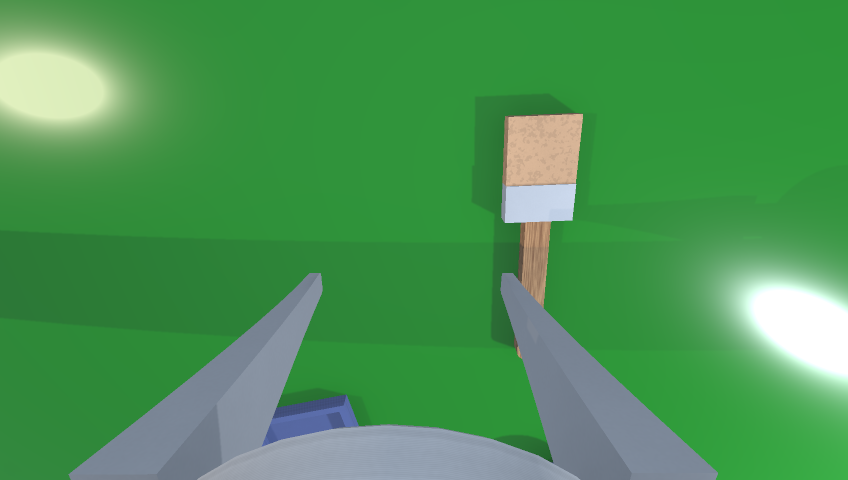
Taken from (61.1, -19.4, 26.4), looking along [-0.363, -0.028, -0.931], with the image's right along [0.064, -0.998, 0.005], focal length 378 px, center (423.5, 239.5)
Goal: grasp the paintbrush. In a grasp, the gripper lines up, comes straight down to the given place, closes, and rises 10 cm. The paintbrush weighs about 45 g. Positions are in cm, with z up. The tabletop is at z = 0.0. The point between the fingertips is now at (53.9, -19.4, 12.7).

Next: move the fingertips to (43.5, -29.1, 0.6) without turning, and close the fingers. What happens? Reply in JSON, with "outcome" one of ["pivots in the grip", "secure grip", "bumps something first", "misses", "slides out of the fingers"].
{"outcome": "secure grip"}

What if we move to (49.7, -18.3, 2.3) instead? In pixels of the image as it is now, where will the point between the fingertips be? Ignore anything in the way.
(396, 264)

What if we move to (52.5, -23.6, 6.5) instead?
(485, 255)

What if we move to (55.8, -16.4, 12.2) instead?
(337, 229)

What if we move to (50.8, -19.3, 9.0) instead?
(406, 300)
